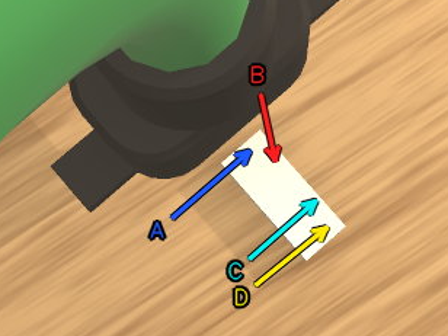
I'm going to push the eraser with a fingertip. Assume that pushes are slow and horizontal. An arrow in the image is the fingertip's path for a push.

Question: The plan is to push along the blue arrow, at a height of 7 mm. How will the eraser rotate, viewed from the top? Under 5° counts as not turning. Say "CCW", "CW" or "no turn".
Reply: CW
